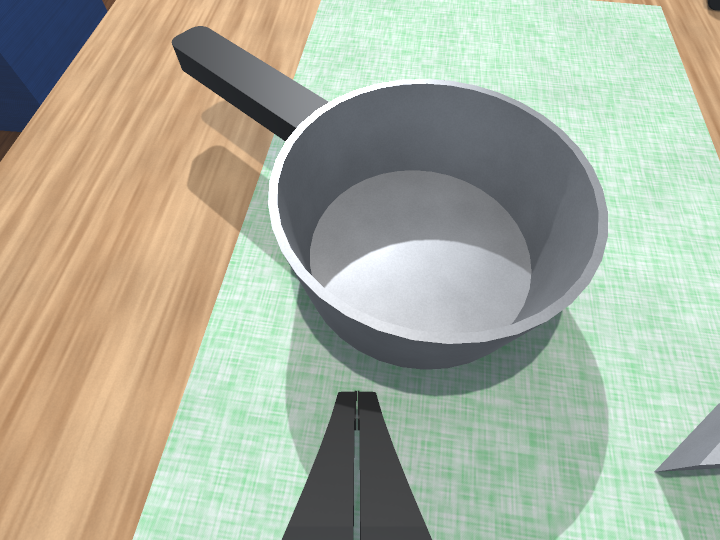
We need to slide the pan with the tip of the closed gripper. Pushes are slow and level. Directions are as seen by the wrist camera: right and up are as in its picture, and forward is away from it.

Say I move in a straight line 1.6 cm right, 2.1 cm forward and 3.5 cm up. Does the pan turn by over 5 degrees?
No.

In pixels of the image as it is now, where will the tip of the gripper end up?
[394, 296]

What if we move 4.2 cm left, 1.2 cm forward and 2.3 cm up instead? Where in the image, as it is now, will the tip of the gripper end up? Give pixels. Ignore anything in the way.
[251, 329]

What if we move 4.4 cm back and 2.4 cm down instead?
[355, 535]

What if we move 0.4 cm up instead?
[357, 386]
